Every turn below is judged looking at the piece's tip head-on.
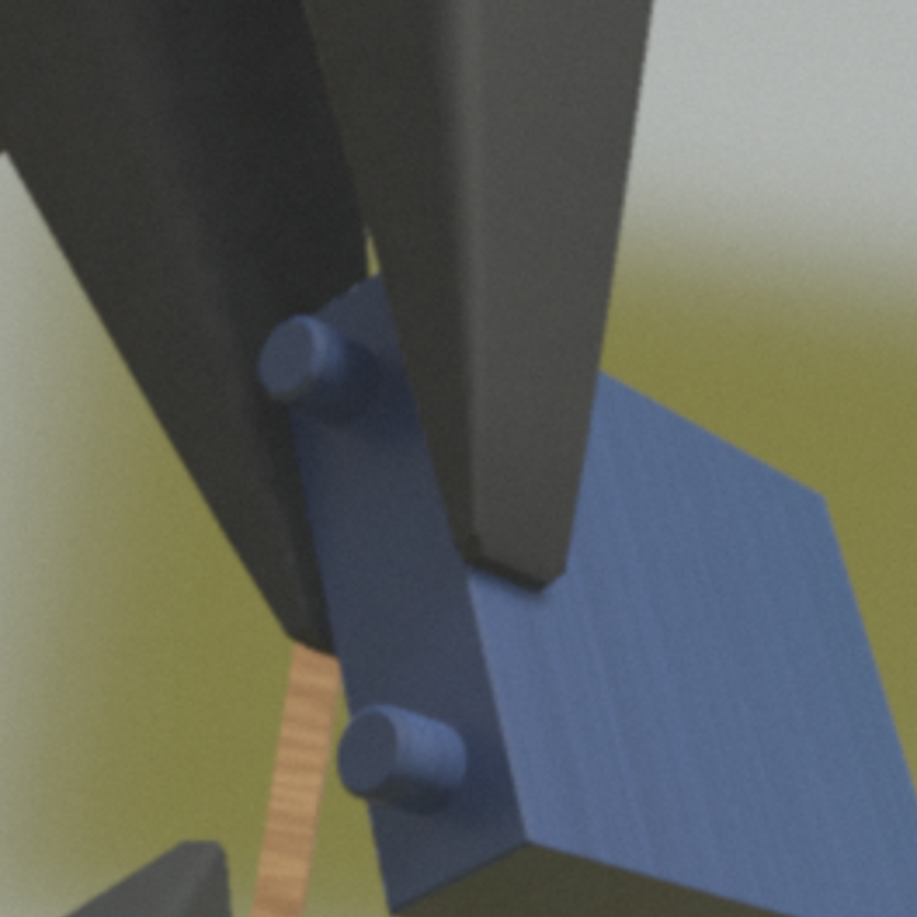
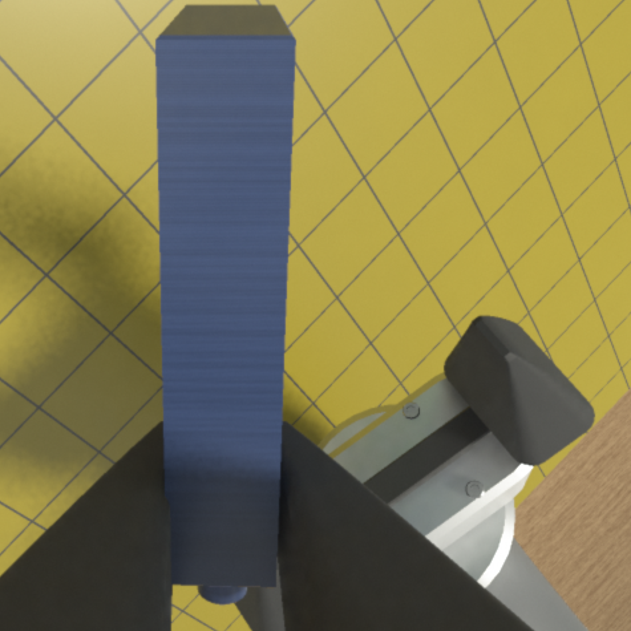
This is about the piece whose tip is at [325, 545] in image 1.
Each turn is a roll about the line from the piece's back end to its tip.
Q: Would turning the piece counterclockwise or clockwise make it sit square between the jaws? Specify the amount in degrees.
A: Clockwise, 2°
